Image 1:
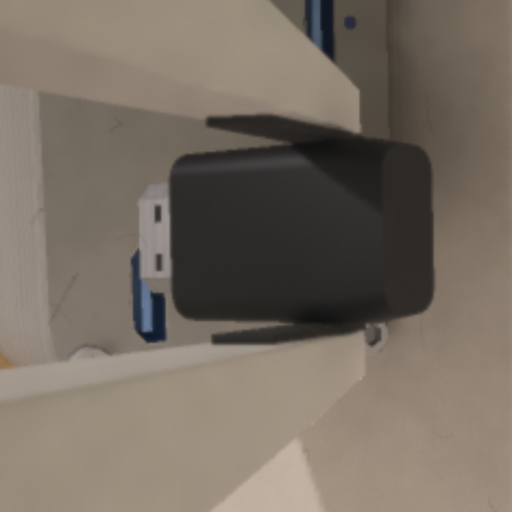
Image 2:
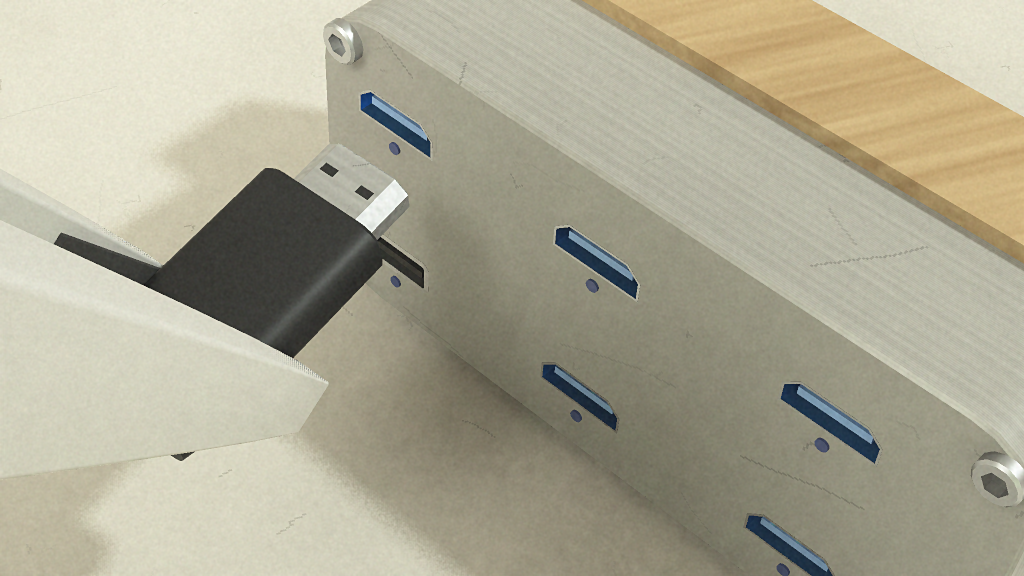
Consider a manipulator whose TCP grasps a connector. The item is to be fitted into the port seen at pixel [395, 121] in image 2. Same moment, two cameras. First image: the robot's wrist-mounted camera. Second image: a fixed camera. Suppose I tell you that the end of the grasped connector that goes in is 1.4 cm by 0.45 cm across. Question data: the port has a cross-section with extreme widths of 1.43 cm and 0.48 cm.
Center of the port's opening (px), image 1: [148, 292]
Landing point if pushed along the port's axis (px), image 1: [110, 232]
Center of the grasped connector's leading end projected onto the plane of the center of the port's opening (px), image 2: [439, 123]
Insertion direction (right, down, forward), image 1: [-0.62, -0.10, 0.78]
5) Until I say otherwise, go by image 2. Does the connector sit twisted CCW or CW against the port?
It sits twisted 4° CW.
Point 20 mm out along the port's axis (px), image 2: [290, 189]
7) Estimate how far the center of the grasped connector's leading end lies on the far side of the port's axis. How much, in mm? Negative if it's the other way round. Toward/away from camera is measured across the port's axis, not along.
-9.5
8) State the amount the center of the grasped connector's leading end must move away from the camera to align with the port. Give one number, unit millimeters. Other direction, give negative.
9.5
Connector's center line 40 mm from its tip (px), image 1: [370, 231]
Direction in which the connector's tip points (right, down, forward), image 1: [-0.76, 0.00, 0.66]
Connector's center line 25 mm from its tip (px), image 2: [242, 297]
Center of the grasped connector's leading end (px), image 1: [153, 239]
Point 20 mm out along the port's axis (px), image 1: [215, 308]
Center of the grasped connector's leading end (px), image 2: [369, 170]
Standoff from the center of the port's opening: 13.4 mm
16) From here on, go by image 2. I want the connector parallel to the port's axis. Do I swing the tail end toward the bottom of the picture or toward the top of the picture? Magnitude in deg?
Up, 10°
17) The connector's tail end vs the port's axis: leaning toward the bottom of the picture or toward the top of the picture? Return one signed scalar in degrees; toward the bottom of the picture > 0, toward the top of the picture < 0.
10
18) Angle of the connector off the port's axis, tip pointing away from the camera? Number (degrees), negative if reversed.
-6
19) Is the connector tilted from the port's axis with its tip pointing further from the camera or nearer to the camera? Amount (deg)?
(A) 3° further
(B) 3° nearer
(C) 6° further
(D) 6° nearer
D
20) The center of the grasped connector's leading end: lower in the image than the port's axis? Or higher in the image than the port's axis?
Lower
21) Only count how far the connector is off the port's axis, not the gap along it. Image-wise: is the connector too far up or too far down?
Too far down
